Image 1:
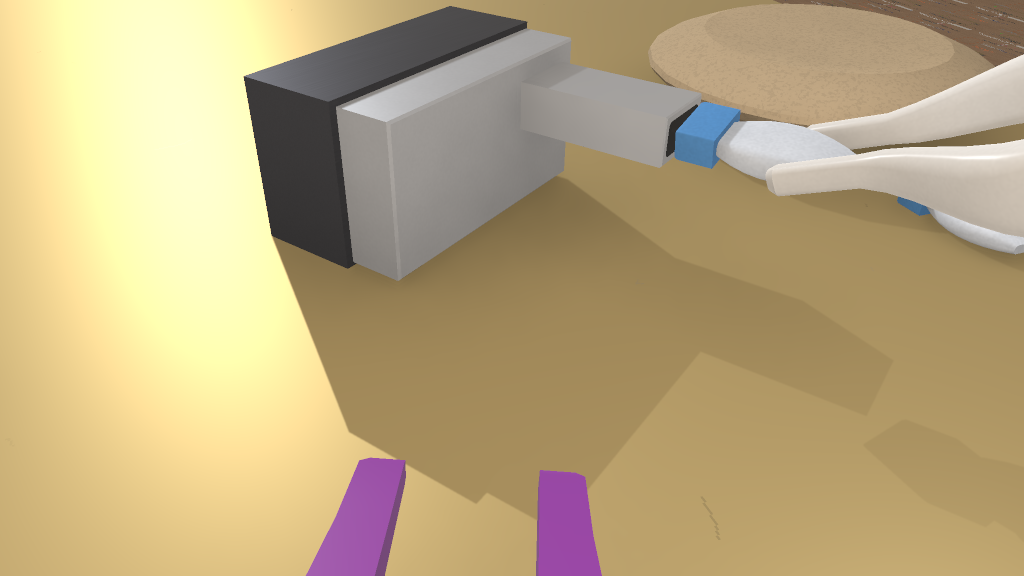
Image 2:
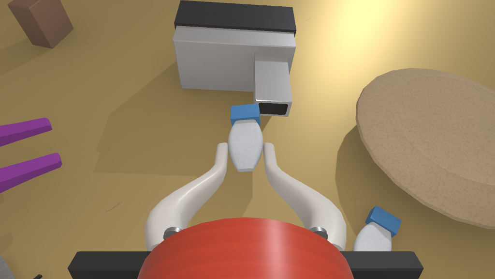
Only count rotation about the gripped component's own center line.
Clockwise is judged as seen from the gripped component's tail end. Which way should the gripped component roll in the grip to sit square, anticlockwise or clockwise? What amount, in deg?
clockwise, 7 degrees
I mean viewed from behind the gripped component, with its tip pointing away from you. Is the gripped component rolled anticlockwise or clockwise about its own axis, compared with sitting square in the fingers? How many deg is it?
anticlockwise, 7 degrees
